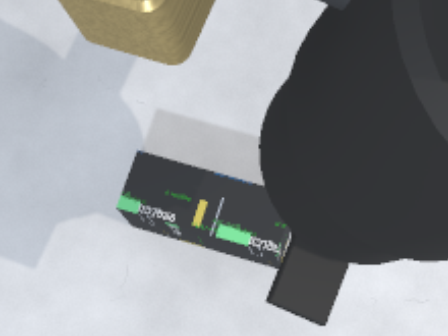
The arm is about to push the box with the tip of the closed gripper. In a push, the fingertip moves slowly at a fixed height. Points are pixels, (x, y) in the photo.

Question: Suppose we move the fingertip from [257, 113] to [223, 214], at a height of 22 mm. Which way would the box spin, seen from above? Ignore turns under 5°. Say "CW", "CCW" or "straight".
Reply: CW
